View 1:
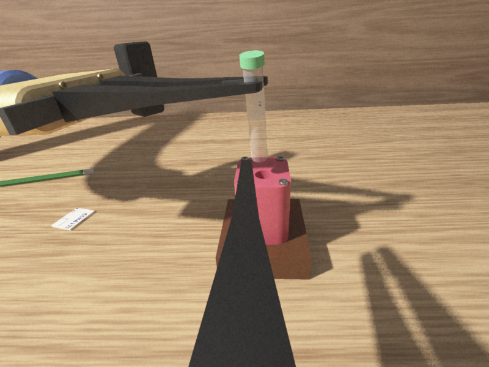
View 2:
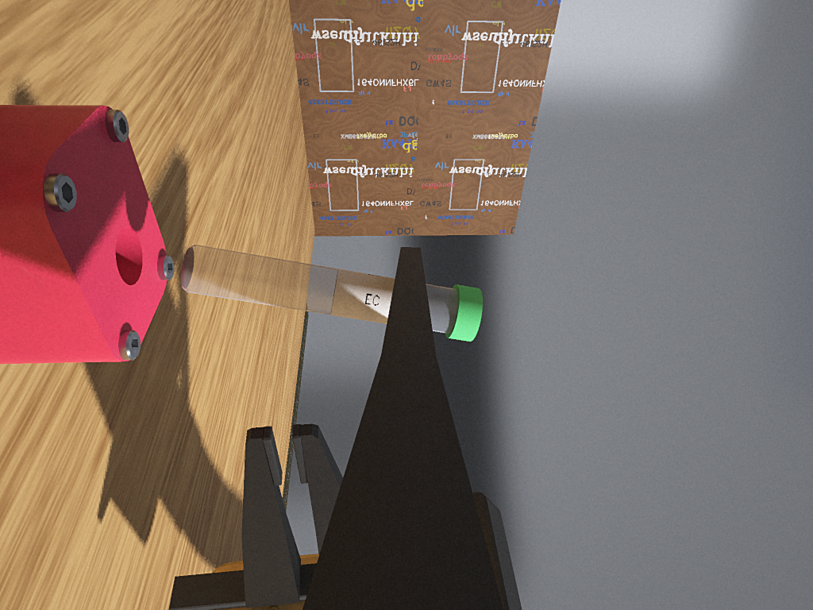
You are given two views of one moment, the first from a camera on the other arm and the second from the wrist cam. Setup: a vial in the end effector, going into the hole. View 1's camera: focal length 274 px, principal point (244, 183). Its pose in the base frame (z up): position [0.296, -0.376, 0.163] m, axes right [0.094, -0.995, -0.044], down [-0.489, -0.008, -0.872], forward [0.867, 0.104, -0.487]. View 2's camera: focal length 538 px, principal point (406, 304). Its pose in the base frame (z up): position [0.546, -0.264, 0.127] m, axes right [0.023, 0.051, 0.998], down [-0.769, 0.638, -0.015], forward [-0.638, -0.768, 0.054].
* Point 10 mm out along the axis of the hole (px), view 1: (264, 162)
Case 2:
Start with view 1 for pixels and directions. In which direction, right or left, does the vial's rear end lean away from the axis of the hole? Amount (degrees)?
Left, 3°
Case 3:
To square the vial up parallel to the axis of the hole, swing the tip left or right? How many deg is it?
Left, 3°
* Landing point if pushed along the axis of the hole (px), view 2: (127, 268)
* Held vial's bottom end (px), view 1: (259, 158)
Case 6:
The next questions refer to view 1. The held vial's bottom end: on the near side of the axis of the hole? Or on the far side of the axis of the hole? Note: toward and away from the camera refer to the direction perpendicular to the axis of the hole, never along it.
Near side
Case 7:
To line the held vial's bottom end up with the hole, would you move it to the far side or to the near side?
Far side
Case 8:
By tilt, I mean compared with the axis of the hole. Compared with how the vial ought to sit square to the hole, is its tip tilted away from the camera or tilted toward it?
Away from the camera
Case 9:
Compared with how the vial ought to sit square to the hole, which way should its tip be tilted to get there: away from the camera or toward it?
Toward it
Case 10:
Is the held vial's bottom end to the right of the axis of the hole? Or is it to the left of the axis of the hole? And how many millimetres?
Left, 3 mm
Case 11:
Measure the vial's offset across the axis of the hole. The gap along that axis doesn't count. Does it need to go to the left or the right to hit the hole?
right
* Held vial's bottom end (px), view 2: (187, 267)
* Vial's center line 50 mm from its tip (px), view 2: (400, 302)
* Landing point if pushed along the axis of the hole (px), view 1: (260, 175)
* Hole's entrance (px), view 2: (129, 256)
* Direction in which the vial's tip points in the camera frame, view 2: [-0.98, -0.16, -0.15]
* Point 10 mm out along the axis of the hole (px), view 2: (174, 255)
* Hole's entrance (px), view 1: (264, 174)
